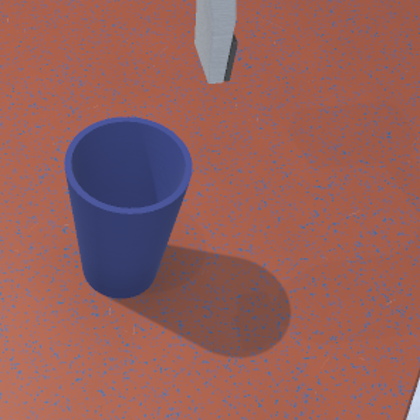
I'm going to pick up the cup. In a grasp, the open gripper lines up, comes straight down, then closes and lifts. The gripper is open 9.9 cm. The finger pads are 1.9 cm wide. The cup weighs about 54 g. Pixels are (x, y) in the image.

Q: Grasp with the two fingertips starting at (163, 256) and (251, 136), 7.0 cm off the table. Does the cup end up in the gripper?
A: No.
